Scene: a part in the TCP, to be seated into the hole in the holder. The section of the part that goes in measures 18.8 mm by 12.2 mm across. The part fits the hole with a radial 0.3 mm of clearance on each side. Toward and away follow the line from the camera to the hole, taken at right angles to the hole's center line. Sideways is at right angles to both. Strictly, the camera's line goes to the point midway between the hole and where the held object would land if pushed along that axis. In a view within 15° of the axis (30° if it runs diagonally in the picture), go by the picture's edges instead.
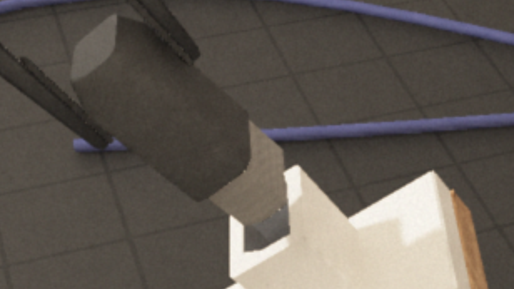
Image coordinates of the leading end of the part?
(264, 192)
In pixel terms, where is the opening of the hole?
(265, 220)
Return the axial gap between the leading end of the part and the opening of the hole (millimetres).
9.5 mm
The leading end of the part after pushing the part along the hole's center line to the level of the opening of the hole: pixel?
(291, 219)
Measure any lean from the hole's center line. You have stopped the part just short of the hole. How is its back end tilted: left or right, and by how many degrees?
Left, 5°
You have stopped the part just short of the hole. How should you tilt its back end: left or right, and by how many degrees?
Right, 5°
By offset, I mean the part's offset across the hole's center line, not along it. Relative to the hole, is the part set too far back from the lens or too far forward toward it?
Too far forward toward the lens, 7.6 mm.
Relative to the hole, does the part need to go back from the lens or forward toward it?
Back from the lens, 7.6 mm.
